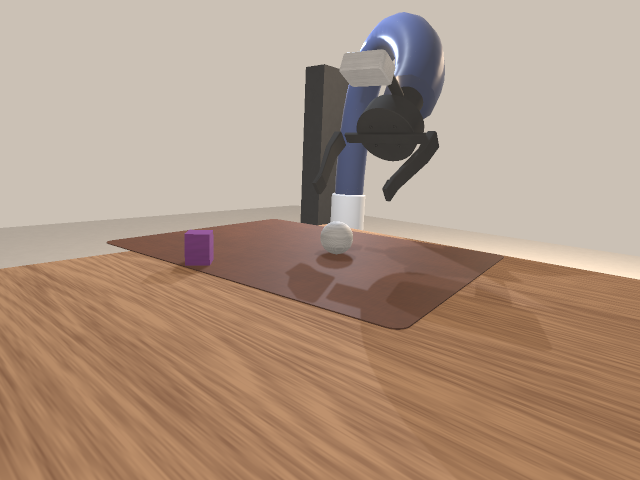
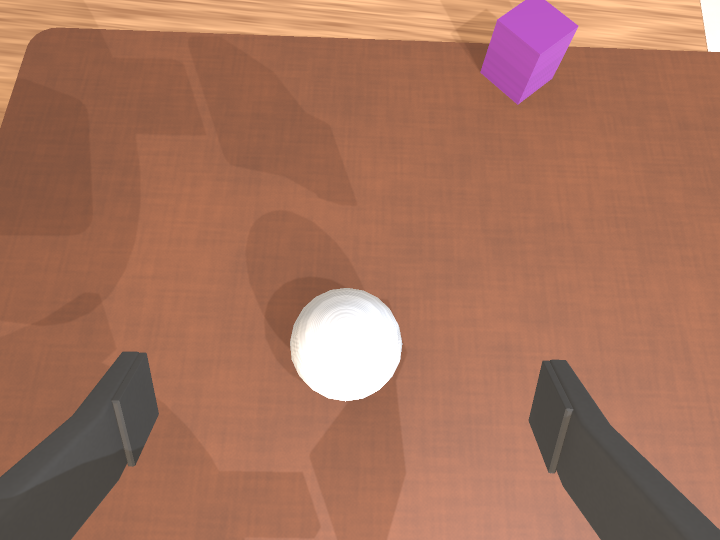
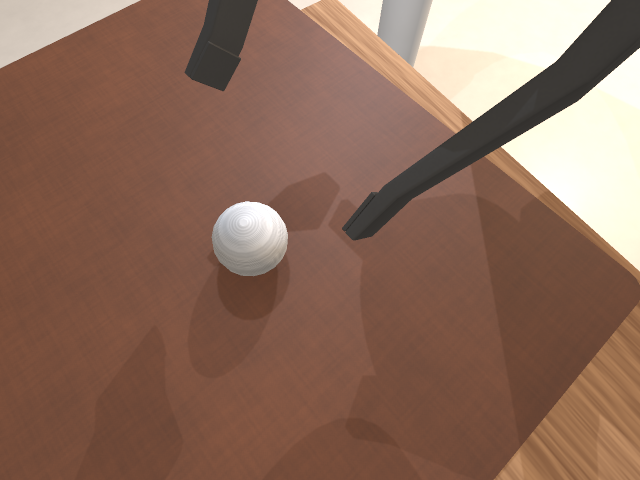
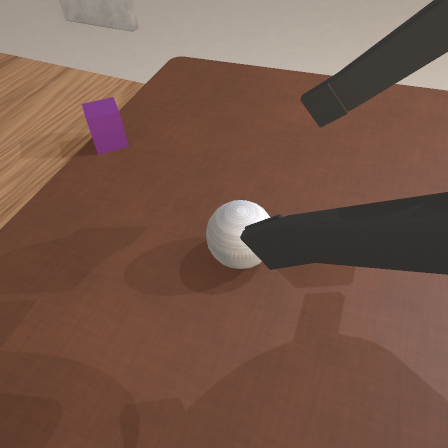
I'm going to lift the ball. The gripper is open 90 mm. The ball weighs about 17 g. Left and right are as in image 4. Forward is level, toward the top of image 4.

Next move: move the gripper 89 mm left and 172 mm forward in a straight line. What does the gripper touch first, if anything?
Nothing
